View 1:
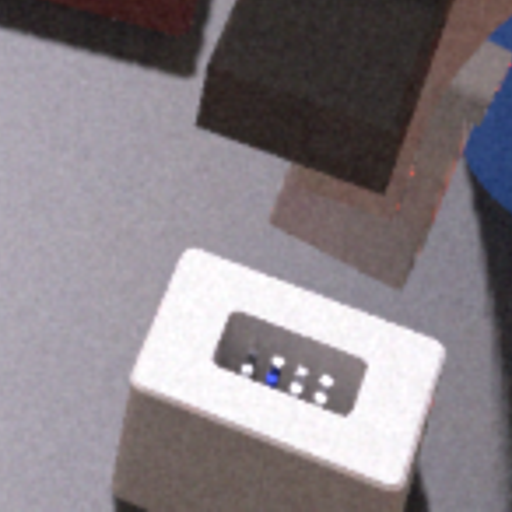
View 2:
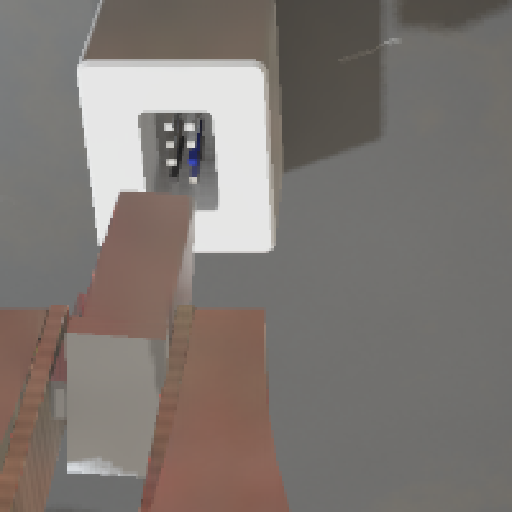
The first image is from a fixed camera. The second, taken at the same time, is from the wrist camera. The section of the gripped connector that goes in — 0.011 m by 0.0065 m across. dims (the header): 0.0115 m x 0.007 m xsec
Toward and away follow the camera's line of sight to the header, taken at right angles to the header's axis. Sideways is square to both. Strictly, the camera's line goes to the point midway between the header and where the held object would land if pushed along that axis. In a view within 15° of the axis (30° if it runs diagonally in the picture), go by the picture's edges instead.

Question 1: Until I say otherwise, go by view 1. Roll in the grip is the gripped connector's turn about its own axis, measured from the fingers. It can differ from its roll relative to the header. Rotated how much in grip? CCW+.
-5°

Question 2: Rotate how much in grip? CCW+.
+5°

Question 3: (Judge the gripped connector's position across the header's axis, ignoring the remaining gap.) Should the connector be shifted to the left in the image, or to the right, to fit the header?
It should be shifted to the left.

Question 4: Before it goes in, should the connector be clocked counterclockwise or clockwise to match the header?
counterclockwise

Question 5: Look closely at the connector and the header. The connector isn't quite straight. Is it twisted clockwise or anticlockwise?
clockwise

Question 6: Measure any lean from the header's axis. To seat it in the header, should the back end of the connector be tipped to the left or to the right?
left

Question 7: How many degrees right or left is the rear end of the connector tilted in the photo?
5° right.
